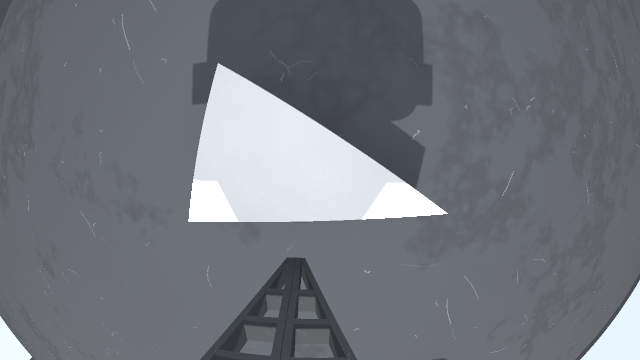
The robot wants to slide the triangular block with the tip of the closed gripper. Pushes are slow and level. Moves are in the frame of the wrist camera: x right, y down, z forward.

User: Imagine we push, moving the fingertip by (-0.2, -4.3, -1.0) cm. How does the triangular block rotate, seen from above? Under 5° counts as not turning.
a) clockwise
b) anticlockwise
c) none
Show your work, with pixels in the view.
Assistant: The push goes from (296, 264) to (288, 177).
In the view, it goes mostly up.
The center of mass is at (289, 160).
The push's line passes through the center of mass.
Pushing up, through the center of mass, slides it with almost no turn.
Answer: c
